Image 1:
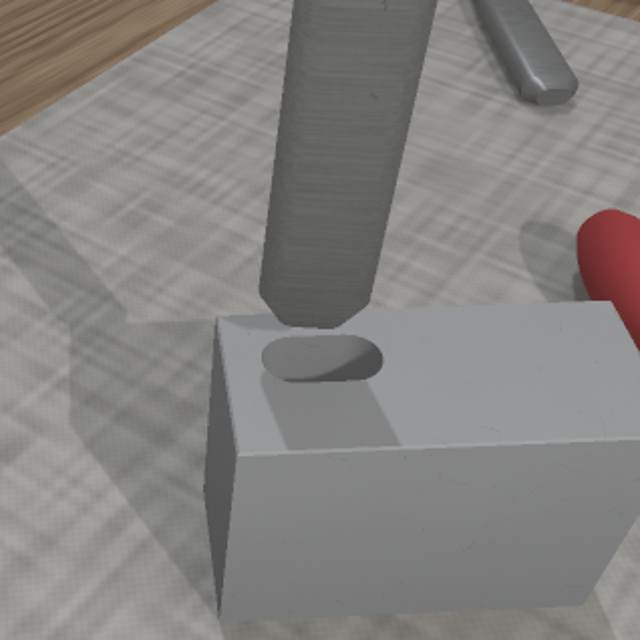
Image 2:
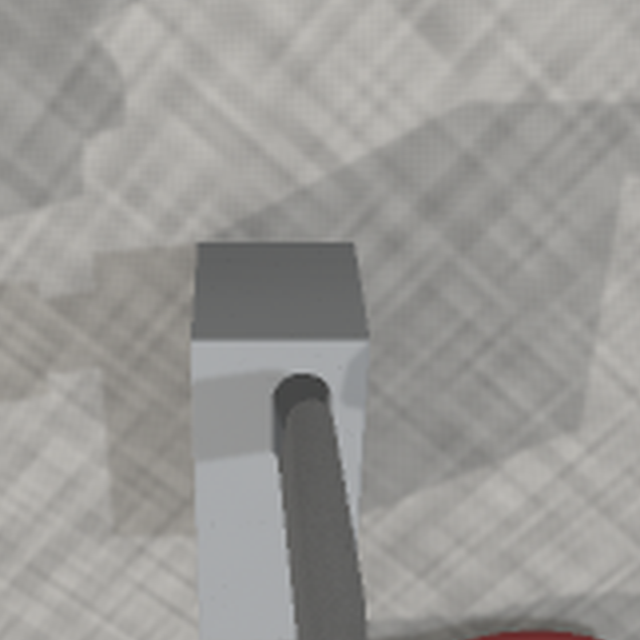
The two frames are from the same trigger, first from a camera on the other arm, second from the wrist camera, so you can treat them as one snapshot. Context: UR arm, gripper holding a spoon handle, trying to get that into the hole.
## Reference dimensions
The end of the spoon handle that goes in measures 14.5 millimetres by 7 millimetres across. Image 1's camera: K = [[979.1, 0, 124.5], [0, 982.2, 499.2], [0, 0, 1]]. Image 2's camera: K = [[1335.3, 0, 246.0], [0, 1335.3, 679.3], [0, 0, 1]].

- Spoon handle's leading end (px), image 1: [309, 318]
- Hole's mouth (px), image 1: [322, 358]
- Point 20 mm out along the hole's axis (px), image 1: [344, 237]
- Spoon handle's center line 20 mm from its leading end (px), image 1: [333, 182]
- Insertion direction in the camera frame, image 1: [0.02, 0.64, 0.77]
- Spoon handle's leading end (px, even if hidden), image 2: [303, 429]
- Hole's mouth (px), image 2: [301, 422]
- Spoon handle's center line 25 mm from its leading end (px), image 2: [316, 518]
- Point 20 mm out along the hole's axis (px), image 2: [305, 487]
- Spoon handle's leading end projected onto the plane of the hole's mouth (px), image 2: [302, 407]
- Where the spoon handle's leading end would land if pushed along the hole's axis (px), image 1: [303, 358]

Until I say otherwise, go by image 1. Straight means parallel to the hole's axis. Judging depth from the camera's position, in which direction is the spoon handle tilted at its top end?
Away from the camera's position

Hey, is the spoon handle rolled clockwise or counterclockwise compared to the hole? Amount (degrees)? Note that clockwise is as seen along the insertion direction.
9° clockwise

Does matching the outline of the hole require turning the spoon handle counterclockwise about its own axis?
Yes

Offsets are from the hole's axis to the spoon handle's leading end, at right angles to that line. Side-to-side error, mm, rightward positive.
-3 mm

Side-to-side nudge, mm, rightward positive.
3 mm

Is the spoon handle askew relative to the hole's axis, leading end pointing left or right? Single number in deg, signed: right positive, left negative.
0

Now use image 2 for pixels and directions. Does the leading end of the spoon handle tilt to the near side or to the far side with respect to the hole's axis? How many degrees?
1° to the near side
